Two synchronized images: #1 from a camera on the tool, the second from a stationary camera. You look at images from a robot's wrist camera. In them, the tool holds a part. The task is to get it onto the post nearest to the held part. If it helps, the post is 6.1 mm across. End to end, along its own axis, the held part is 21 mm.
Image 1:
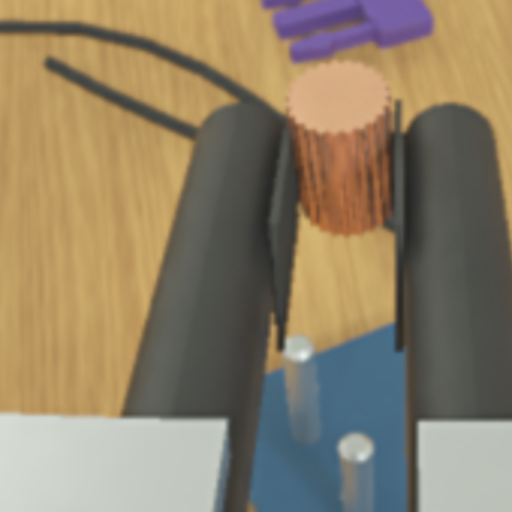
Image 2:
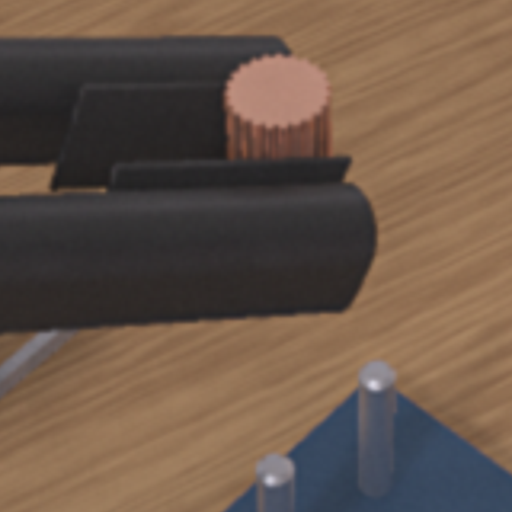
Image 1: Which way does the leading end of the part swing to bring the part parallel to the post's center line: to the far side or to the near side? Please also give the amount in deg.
far side, 0.4 degrees

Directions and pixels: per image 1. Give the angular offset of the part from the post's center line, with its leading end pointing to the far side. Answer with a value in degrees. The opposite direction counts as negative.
-0.4

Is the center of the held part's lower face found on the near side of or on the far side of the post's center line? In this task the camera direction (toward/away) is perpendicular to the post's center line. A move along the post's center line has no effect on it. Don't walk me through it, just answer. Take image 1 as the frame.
far side

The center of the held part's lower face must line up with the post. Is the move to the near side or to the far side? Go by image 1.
near side
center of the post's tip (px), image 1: [355, 444]
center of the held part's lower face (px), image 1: [349, 200]
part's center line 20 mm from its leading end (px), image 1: [338, 102]
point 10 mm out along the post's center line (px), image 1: [354, 415]
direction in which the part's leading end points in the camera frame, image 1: [0.05, 0.70, 0.71]
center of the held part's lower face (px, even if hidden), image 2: [283, 199]
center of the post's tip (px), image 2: [274, 465]
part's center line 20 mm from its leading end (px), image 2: [278, 97]
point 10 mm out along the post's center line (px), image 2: [273, 429]
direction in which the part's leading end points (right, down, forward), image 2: [0.06, 0.76, 0.65]
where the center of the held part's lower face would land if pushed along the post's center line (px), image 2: [290, 462]
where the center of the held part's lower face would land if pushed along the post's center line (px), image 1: [358, 432]
